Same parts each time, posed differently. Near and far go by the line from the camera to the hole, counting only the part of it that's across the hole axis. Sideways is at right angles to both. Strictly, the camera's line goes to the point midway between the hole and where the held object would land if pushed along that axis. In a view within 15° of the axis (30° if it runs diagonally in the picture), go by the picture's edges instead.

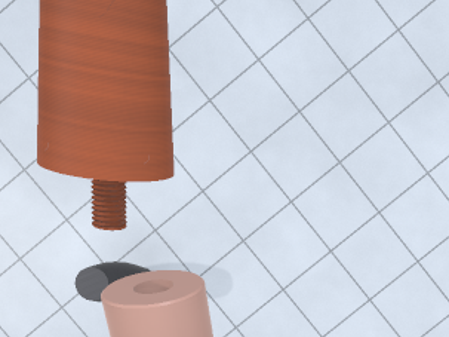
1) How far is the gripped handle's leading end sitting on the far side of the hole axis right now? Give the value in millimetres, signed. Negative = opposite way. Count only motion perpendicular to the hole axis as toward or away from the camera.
9.1
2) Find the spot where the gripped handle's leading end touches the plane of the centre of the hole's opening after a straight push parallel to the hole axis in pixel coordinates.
(120, 274)

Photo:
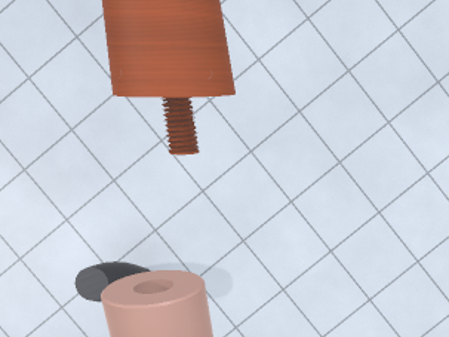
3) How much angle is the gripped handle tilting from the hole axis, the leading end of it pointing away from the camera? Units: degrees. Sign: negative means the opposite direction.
-3
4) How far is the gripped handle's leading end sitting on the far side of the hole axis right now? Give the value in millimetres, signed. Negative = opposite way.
16.6
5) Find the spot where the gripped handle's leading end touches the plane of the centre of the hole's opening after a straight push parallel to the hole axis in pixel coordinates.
(200, 252)

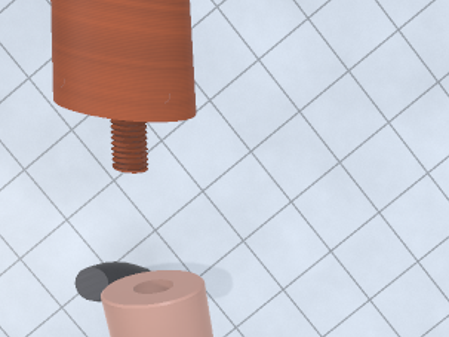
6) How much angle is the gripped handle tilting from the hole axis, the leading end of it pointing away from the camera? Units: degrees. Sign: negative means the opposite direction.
6
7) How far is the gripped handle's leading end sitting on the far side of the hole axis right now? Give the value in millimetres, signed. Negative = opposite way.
5.9
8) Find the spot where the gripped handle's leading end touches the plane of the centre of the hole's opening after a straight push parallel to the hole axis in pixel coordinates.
(151, 275)
